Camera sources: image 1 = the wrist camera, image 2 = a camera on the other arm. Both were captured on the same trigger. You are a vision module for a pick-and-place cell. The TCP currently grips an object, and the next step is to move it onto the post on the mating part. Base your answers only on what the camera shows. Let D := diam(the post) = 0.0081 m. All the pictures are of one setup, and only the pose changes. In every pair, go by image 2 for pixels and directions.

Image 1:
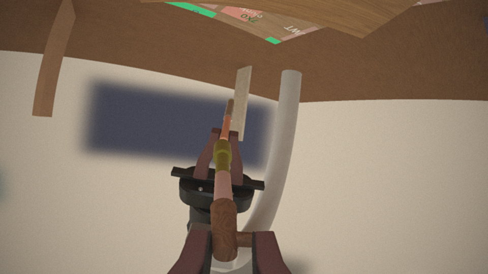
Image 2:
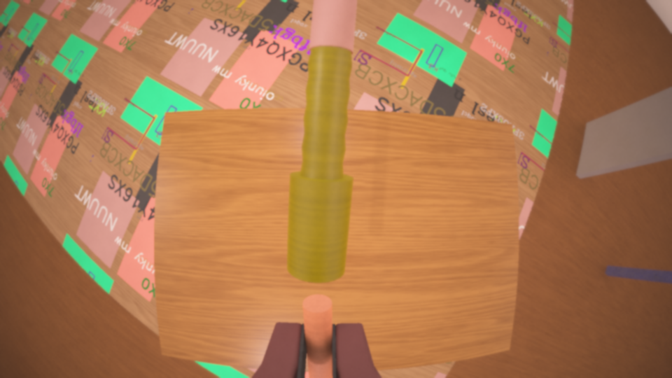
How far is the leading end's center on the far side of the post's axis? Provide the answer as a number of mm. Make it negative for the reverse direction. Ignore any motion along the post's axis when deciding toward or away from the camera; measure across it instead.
0.0
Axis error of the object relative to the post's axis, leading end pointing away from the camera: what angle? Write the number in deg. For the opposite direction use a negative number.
-6
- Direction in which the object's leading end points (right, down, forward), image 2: [-0.07, 0.98, 0.20]

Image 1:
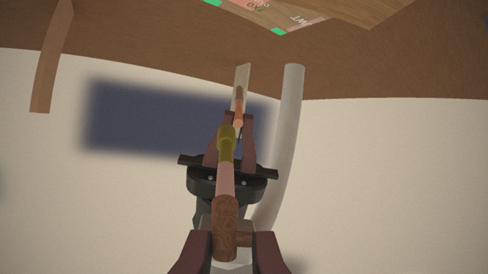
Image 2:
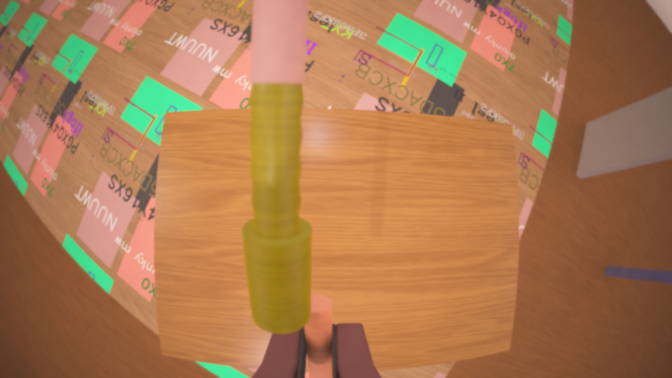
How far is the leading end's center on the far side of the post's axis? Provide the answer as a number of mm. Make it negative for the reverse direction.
-6.8
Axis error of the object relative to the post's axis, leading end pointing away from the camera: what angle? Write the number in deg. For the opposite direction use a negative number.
2
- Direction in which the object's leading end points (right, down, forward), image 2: [-0.05, 0.95, 0.32]

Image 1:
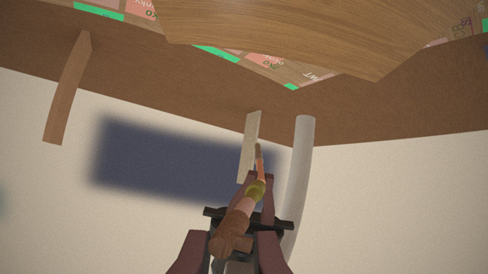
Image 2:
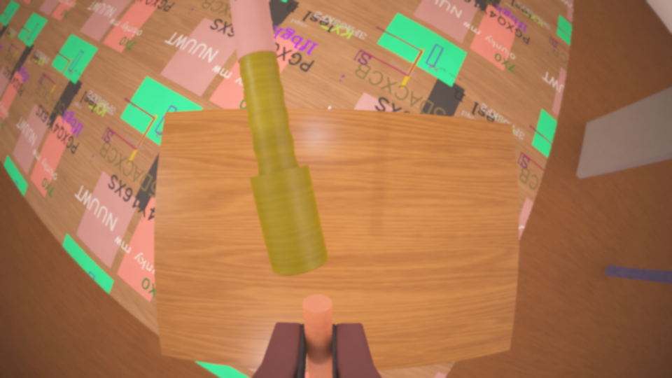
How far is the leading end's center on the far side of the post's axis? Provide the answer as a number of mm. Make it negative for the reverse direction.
0.8
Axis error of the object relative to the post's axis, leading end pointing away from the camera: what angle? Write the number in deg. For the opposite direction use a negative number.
-12
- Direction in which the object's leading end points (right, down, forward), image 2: [0.20, 0.97, 0.11]

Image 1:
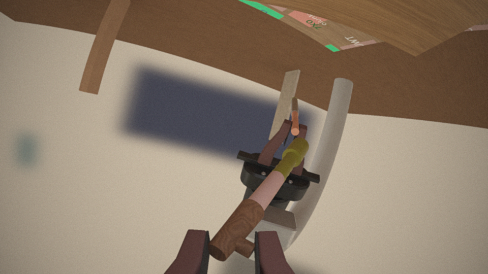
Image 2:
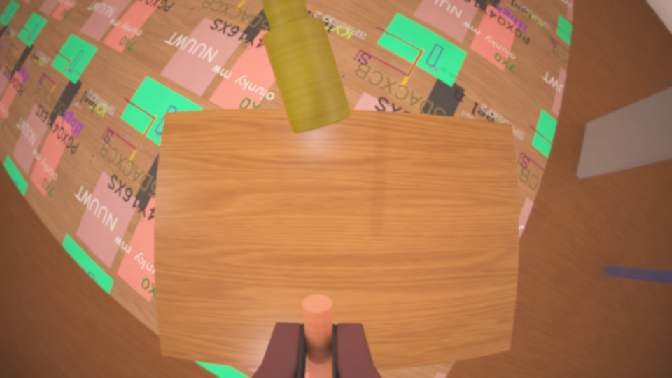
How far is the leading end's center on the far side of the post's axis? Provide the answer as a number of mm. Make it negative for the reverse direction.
7.5
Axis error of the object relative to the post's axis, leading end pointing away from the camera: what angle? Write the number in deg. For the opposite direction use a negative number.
2
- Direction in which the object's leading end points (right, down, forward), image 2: [0.29, 0.89, 0.34]
